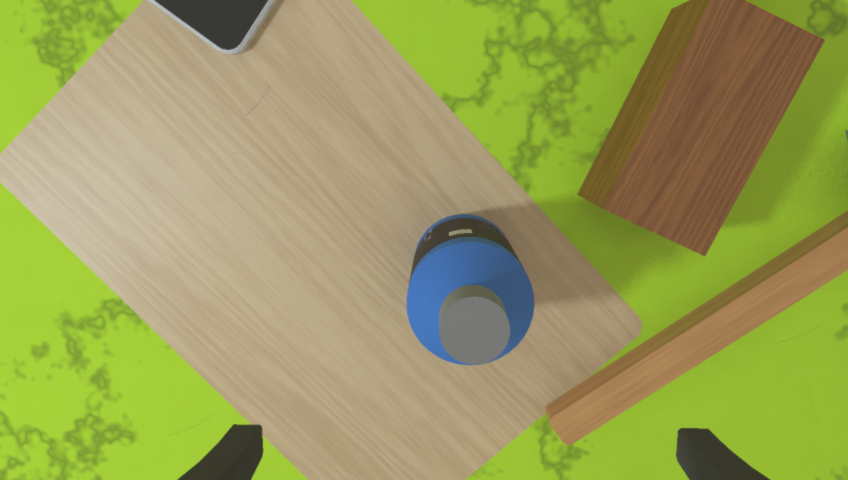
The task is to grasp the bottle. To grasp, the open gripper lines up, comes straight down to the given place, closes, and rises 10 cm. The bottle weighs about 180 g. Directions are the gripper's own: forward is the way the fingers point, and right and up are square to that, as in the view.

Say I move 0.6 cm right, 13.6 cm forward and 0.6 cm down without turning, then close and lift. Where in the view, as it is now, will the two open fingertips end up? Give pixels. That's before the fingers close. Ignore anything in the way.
(362, 299) and (577, 300)

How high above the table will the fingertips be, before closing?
10.0 cm

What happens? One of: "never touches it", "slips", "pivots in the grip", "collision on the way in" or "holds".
holds
